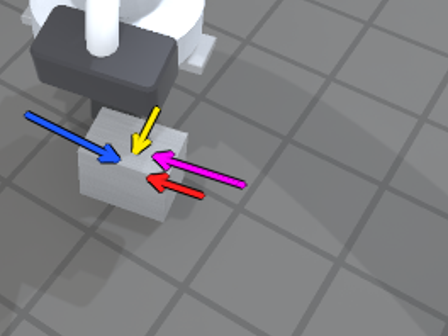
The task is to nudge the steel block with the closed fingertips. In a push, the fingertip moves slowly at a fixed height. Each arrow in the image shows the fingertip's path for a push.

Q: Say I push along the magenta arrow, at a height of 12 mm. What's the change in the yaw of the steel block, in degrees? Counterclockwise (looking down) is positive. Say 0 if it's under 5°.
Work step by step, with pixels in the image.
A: The push goes from (242, 184) to (156, 156).
In the image, it goes mostly left.
The center of mass is at (132, 164). Projected to the push's height, it's at (132, 171).
The push's line passes above the center of mass.
Pushing left, above the center of mass, turns it counterclockwise.
Answer: 17
